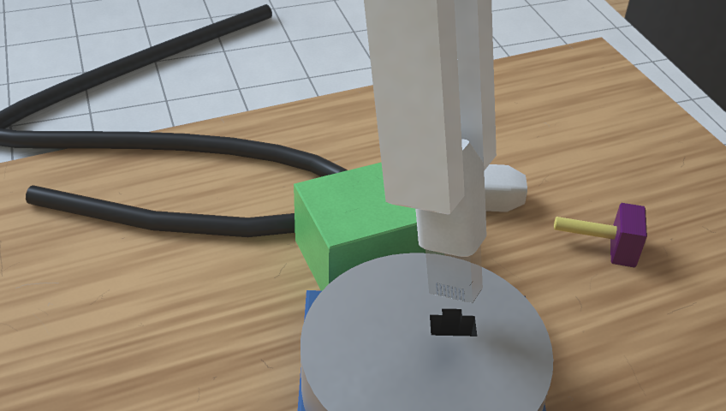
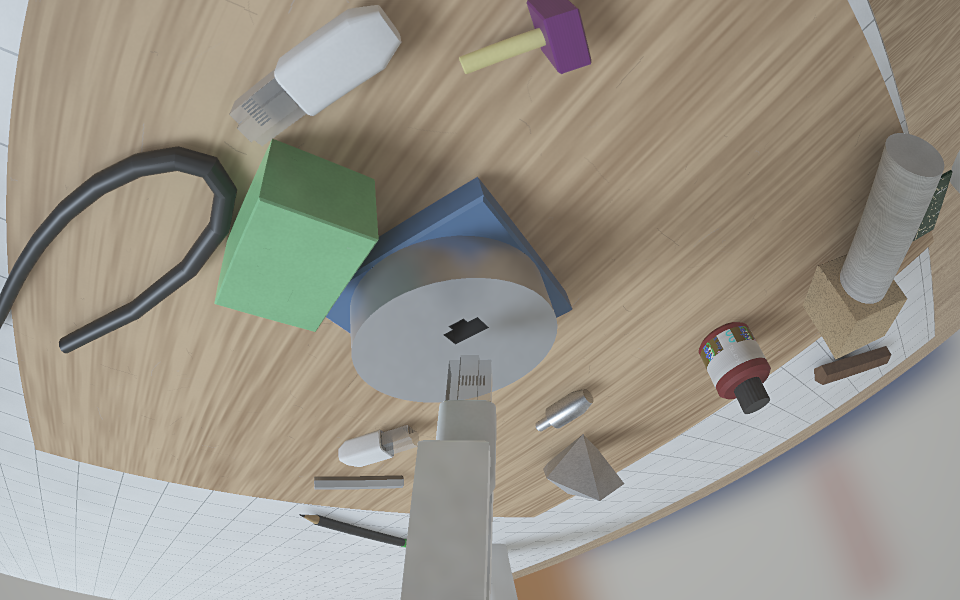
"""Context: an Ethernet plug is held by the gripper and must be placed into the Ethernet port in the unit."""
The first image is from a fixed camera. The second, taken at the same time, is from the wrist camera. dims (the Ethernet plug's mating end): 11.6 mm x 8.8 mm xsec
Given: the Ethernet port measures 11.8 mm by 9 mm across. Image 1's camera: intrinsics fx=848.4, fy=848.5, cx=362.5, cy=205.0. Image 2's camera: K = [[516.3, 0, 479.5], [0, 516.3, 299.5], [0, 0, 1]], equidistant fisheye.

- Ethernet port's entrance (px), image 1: (453, 325)
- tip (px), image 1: (455, 291)
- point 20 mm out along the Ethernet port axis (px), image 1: (461, 272)
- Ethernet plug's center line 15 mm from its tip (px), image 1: (452, 241)
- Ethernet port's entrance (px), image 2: (466, 331)
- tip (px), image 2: (471, 366)
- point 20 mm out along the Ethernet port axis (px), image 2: (478, 389)
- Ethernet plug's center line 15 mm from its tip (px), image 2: (468, 411)
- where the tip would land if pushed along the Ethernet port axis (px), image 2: (463, 331)
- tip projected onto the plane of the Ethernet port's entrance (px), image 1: (450, 323)
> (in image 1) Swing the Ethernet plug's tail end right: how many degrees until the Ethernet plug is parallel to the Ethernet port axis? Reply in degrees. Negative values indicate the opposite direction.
10
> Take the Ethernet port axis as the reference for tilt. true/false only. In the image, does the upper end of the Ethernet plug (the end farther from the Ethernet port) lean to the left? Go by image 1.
true
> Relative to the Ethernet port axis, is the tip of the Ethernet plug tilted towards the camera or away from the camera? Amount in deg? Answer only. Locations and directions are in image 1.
10° towards
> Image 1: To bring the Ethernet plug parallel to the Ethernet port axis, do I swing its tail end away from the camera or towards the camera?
towards
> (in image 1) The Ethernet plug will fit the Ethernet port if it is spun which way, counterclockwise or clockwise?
counterclockwise
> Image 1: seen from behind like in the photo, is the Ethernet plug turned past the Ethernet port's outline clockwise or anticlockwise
clockwise
